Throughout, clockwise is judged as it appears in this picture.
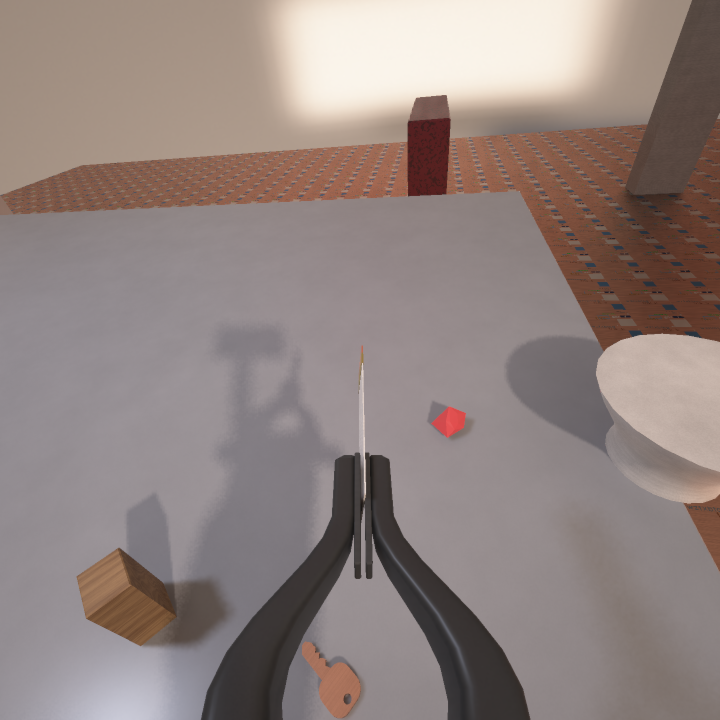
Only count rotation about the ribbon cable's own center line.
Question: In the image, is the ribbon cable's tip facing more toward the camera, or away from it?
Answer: away
